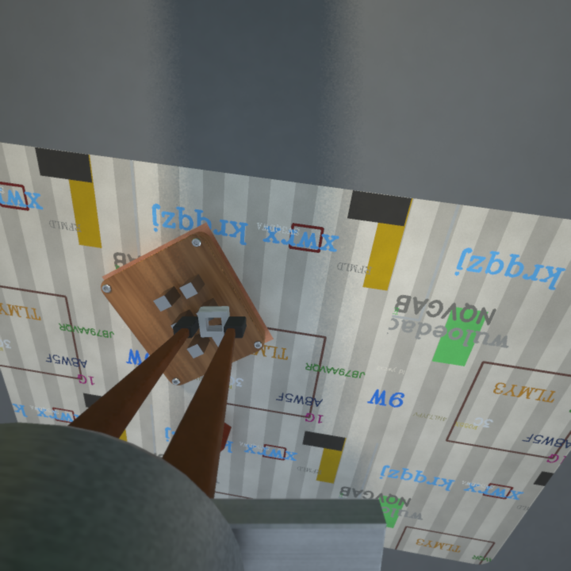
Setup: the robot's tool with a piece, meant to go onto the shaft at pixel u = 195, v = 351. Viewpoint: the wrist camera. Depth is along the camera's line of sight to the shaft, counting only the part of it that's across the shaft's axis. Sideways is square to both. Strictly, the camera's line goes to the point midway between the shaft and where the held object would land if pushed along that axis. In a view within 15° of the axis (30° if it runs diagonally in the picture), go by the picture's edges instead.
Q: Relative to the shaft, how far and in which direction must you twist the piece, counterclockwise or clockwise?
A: Twist it 26.1° counterclockwise.
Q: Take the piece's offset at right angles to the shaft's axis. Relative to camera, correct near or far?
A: Far
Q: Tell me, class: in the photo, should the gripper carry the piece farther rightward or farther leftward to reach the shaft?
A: It should carry it farther leftward.
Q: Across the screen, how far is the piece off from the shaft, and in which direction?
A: 2.2 mm to the right
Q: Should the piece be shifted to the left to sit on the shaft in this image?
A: Yes
